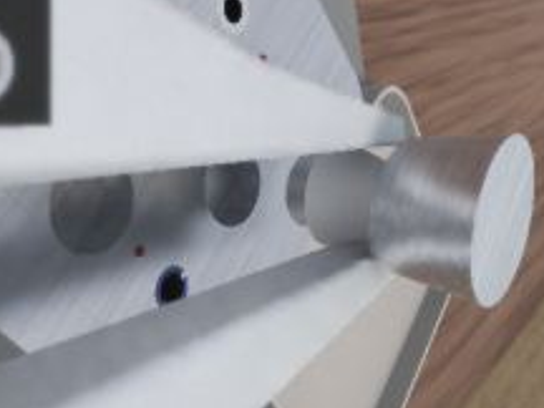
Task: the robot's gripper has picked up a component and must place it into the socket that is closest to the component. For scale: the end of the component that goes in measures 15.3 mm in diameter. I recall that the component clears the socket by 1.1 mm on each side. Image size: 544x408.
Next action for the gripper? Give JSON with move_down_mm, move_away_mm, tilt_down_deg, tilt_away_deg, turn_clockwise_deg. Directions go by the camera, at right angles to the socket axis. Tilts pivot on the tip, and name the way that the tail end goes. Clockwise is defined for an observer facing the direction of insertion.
{"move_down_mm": 0.0, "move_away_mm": -5.6, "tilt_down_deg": -5, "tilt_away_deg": 0, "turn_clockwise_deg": 0}
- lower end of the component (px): (307, 188)
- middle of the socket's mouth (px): (233, 184)
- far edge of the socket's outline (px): (260, 185)
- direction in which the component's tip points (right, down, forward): [-0.88, -0.08, 0.47]
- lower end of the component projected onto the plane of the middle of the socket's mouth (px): (251, 185)
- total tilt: 5 degrees
